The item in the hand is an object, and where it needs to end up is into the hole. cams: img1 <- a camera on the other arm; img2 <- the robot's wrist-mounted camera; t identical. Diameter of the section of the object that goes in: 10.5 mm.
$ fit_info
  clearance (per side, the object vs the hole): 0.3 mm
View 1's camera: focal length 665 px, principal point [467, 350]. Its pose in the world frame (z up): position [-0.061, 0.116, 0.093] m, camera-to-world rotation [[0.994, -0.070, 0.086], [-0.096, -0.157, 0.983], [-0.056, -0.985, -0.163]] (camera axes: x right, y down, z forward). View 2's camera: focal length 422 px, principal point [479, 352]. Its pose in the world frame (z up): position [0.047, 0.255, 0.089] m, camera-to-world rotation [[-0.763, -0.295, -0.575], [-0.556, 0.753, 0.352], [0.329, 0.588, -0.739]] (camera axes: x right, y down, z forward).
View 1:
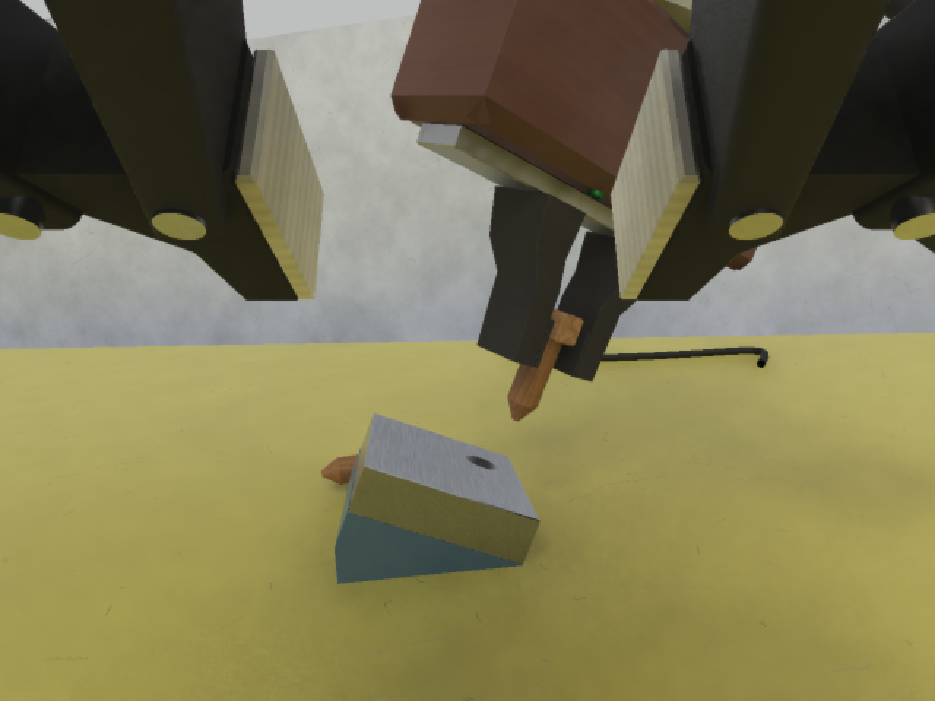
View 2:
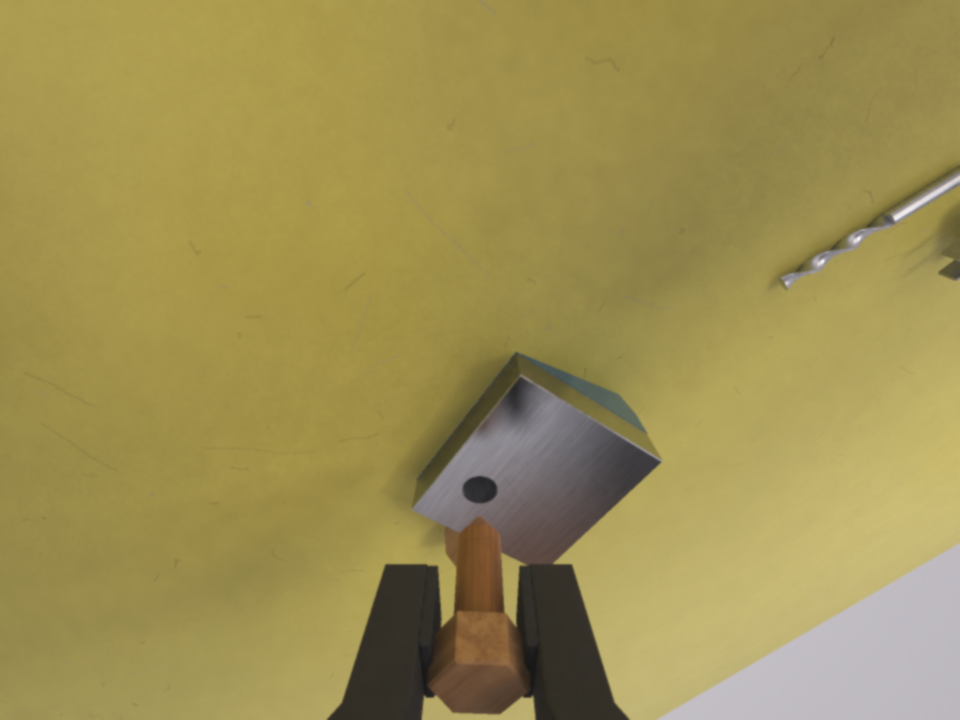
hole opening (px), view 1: [480, 462]
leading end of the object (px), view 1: [515, 419]
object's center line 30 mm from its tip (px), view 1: [548, 334]
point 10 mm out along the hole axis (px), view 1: [491, 435]
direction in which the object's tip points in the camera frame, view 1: [-0.35, 0.93, 0.12]
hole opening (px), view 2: [479, 490]
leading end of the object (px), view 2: [479, 520]
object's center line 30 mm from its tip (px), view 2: [479, 640]
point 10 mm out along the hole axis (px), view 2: [479, 515]
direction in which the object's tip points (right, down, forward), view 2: [0.00, -0.42, 0.91]
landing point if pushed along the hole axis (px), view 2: [479, 470]
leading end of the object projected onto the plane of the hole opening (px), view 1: [495, 472]

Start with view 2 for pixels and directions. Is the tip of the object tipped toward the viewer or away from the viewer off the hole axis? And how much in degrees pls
away, 1°

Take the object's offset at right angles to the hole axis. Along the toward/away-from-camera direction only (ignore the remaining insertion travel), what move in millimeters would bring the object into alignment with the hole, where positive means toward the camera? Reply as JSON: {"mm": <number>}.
{"mm": -7.6}

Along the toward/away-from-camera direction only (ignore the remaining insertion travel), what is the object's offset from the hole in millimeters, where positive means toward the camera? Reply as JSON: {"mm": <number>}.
{"mm": 7.6}

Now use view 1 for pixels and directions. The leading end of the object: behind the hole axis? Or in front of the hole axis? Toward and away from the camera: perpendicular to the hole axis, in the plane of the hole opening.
in front

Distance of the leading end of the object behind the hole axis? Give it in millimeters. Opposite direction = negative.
-5.1
